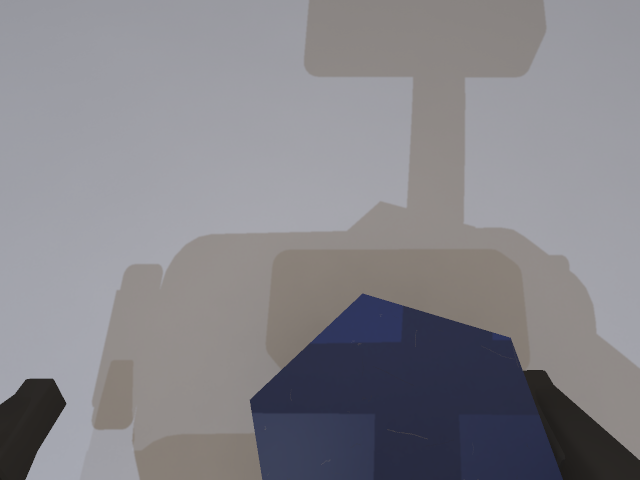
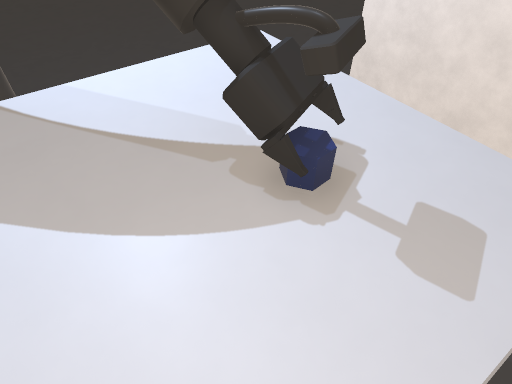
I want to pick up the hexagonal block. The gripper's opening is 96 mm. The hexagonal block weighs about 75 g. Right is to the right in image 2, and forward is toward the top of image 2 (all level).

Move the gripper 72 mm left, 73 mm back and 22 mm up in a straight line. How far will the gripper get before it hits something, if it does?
About 49 mm
